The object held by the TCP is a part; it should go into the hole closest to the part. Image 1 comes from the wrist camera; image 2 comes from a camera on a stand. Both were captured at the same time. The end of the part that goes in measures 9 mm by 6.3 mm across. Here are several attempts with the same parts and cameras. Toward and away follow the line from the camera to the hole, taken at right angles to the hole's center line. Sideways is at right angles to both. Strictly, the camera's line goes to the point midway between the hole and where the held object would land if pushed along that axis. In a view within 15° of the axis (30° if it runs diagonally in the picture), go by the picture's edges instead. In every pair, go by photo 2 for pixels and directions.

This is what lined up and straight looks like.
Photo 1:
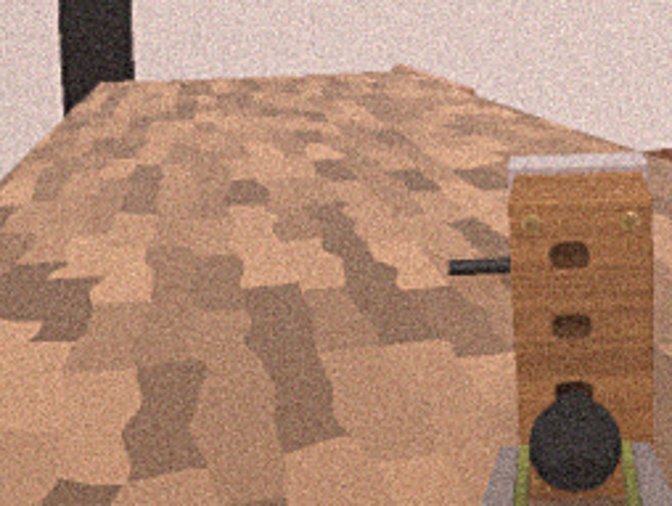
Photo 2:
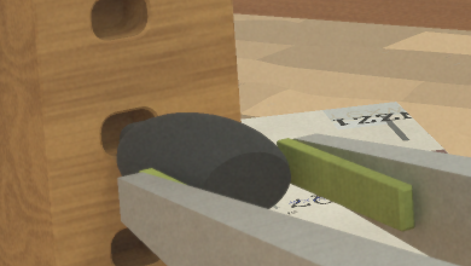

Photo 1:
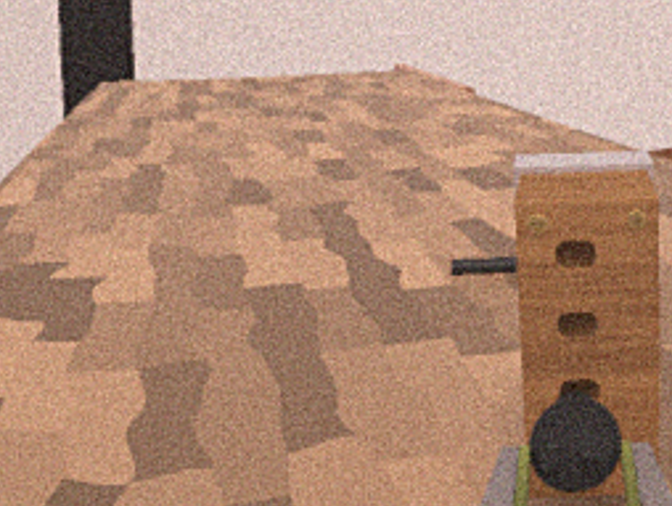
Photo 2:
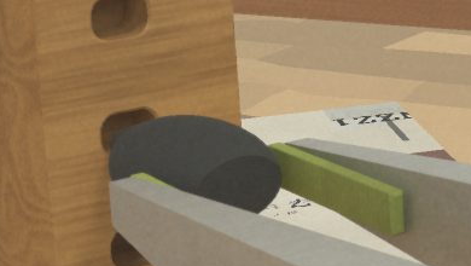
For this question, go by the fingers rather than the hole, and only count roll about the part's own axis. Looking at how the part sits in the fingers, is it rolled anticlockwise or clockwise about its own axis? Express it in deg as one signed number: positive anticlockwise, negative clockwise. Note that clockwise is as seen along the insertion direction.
6.8
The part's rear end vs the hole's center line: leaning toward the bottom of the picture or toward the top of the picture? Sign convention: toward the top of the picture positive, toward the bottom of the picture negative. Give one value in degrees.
0.0
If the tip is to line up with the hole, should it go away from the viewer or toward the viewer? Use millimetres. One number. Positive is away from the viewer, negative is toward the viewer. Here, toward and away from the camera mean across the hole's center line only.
1.1
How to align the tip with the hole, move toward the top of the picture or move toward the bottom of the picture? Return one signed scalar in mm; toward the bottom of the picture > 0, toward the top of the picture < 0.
-1.1

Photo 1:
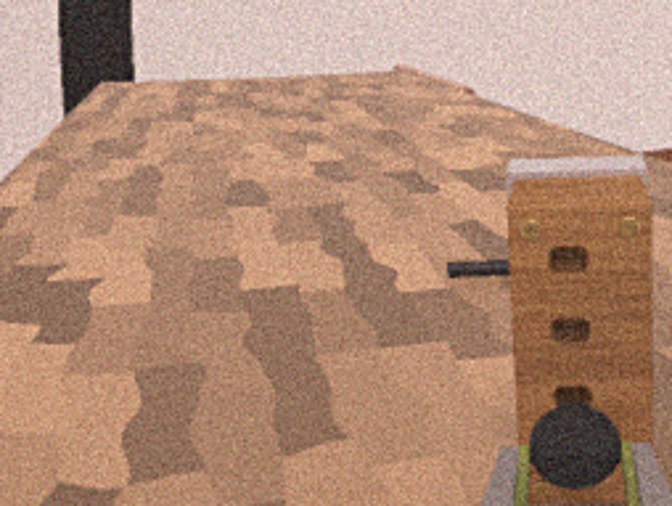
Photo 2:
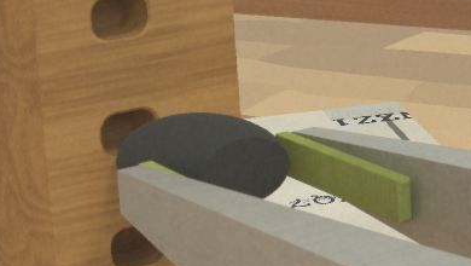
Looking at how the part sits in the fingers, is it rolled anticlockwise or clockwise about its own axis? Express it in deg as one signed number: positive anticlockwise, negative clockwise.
0.0
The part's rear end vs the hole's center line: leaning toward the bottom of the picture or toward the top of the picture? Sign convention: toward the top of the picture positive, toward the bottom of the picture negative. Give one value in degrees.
5.2
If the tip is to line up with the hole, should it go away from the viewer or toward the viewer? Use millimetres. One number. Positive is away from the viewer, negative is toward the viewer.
-1.1
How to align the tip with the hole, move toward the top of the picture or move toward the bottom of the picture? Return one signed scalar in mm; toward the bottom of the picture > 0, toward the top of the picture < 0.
-1.7

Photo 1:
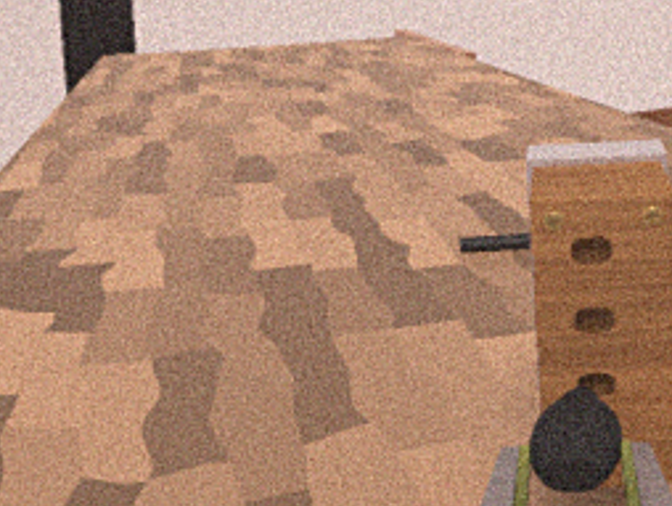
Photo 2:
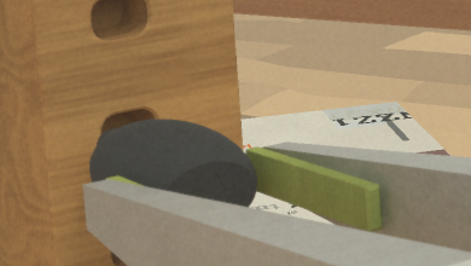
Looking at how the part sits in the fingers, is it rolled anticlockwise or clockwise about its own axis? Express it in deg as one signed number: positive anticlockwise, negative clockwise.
2.1
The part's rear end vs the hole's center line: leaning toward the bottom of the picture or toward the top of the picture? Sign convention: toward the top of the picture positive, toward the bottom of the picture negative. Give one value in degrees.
-1.9
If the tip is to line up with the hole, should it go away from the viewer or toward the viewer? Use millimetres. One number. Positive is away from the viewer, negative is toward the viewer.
3.4
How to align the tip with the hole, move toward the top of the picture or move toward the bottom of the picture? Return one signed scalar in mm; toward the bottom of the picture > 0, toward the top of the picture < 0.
-2.1

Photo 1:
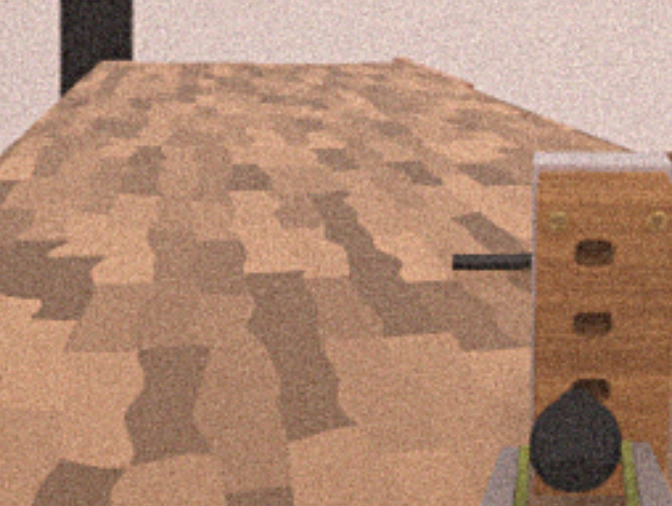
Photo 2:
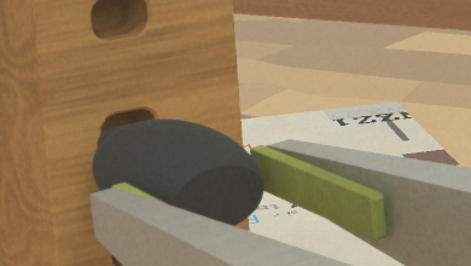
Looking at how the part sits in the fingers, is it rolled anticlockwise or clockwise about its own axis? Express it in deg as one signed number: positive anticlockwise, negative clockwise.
0.0
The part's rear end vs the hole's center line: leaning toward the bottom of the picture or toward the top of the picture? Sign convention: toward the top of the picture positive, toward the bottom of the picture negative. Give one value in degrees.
-2.2
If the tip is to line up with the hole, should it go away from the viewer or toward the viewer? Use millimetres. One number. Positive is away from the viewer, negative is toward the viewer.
3.1
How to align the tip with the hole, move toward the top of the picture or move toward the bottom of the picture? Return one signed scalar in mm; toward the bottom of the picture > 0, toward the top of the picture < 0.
-1.9
